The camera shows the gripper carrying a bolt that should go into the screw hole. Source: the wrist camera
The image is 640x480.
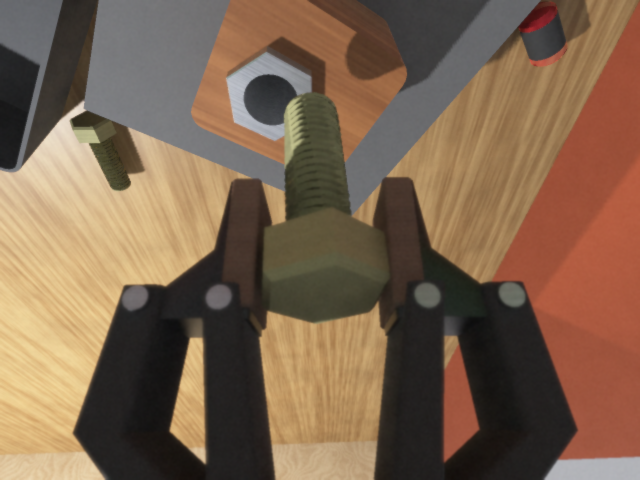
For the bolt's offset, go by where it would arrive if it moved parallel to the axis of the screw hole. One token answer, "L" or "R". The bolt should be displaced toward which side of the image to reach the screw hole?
L
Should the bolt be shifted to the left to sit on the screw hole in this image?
Yes
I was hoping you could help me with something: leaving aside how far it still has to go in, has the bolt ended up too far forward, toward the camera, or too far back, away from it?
forward
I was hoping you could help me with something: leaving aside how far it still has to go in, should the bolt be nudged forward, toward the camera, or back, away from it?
back
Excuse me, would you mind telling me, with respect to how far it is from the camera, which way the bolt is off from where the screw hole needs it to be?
Too near the camera
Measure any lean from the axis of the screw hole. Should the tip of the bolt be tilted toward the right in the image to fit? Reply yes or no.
yes
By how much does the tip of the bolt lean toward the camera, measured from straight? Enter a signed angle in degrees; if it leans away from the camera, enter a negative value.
6°
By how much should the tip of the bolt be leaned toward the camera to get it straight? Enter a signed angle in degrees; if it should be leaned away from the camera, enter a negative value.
-6°
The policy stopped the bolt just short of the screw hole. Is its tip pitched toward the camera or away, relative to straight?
Its tip is pitched toward the camera.
